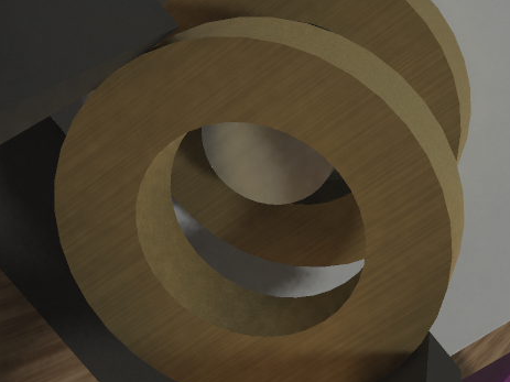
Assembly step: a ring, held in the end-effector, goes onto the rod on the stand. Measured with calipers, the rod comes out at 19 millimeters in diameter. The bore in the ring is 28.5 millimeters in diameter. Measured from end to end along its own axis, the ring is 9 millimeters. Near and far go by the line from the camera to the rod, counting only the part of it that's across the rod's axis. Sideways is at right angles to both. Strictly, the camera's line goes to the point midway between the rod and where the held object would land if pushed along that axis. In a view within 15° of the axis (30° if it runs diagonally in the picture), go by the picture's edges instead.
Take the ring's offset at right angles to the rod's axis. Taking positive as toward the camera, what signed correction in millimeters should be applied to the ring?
+1 mm
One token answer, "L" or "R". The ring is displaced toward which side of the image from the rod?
R
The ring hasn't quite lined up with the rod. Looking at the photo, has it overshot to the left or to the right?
It has overshot to the right.
